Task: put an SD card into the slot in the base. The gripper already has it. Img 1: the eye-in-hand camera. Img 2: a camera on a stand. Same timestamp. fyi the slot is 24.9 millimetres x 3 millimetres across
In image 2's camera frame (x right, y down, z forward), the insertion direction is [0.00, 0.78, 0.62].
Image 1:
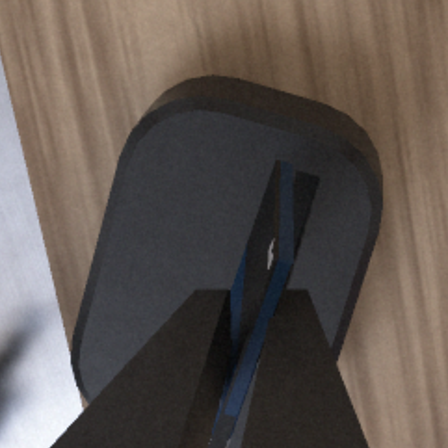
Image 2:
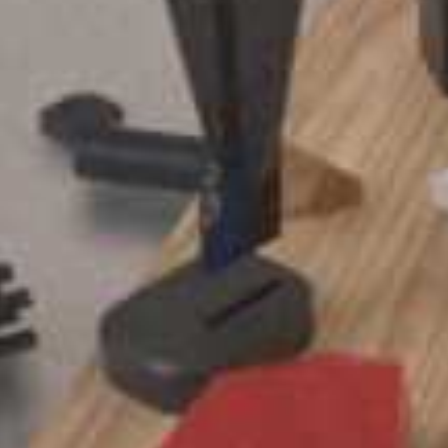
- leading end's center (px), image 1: [253, 248]
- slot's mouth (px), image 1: [282, 261]
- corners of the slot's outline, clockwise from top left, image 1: [297, 171], [319, 178], [268, 346], [247, 340]
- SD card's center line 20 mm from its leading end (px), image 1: [249, 316]
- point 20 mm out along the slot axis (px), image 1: [270, 322]
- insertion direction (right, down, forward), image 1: [0.00, -0.26, 0.97]
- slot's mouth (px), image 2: [244, 302]
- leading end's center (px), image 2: [241, 255]
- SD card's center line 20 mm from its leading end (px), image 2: [241, 186]
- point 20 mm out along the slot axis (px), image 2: [239, 232]
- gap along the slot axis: 9.5 mm
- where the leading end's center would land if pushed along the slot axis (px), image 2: [244, 287]
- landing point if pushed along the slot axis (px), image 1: [260, 223]

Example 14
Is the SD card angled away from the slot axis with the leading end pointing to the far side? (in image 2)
yes

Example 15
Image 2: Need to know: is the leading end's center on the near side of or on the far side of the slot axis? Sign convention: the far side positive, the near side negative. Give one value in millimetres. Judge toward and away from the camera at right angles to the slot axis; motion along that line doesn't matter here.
6.0

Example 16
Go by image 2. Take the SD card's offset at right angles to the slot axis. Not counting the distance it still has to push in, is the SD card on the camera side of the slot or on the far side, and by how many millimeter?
On the far side, 6.0 mm.

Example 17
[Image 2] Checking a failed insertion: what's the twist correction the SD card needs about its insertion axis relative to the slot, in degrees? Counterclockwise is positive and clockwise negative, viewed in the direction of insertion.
3°

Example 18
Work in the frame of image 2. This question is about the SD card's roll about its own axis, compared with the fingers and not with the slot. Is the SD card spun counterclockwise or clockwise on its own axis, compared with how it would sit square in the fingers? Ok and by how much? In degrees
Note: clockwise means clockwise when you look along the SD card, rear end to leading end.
20° clockwise

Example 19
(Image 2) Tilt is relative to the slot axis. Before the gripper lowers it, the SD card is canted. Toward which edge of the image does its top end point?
Right

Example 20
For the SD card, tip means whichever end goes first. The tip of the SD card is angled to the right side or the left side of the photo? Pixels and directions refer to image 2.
It is angled to the left side.

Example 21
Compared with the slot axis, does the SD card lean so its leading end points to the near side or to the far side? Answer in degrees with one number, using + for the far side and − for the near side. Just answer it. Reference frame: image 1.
0
